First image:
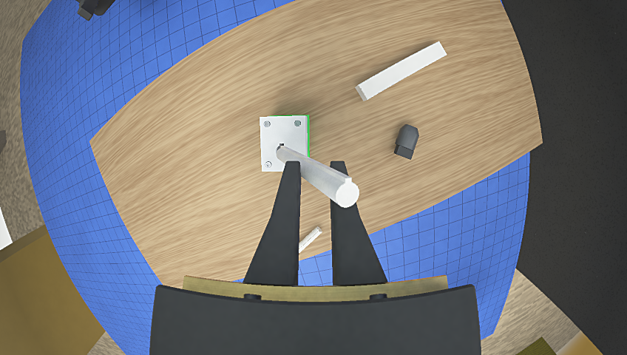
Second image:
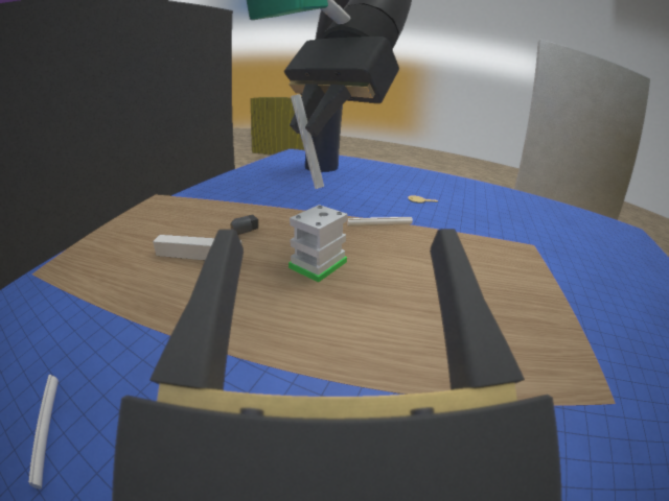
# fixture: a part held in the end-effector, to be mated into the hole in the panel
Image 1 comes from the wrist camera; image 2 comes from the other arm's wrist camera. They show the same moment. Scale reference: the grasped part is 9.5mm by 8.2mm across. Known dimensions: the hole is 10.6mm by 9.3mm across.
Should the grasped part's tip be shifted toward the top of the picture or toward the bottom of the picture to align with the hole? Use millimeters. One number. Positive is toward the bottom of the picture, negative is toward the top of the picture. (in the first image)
1.7
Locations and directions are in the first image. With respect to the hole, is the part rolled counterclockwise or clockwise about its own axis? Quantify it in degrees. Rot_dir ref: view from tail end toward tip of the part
0°
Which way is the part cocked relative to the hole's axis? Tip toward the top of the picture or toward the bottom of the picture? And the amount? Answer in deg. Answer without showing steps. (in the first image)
1° up
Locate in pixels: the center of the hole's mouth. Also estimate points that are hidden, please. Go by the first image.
[281, 151]
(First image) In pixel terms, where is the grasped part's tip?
[282, 154]
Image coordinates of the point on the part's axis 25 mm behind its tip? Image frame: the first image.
[293, 160]
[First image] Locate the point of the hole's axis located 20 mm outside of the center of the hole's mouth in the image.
[277, 155]
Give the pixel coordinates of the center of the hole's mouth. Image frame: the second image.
[323, 214]
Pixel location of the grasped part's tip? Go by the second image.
[319, 187]
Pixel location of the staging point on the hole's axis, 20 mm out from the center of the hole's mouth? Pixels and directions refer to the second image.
[324, 193]
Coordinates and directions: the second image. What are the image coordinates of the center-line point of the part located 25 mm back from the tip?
[312, 160]
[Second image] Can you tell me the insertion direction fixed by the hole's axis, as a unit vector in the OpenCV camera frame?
[-0.04, 0.87, 0.50]
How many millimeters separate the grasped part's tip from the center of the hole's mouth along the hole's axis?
25.2 mm
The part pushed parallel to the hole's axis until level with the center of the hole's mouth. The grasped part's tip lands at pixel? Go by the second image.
[319, 213]
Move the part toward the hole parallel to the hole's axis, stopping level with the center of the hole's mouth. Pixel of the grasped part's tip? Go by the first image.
[287, 149]
